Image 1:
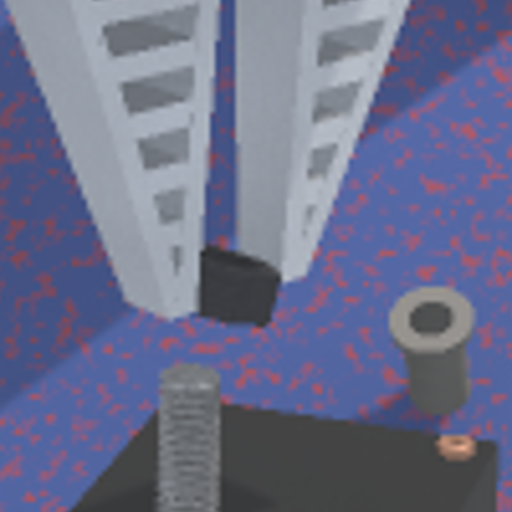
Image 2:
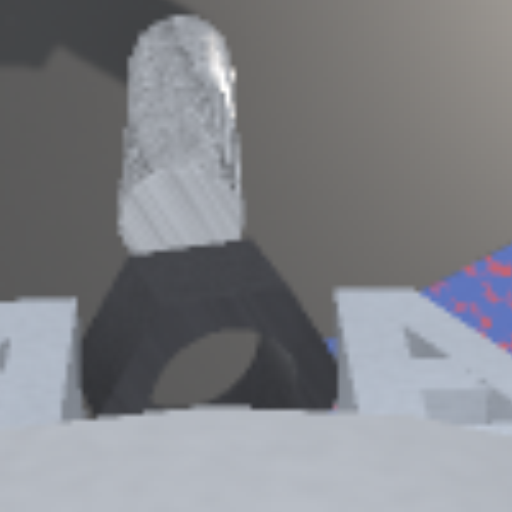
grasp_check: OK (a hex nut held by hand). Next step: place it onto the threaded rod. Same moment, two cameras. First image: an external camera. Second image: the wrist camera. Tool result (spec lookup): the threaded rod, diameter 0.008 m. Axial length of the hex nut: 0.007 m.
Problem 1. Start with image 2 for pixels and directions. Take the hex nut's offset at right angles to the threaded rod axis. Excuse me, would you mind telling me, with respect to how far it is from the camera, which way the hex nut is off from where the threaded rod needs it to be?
Too far from the camera
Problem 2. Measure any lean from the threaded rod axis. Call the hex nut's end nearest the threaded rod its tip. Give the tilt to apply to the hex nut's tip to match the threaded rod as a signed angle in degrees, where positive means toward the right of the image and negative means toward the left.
+17°
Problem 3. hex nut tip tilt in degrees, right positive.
-17
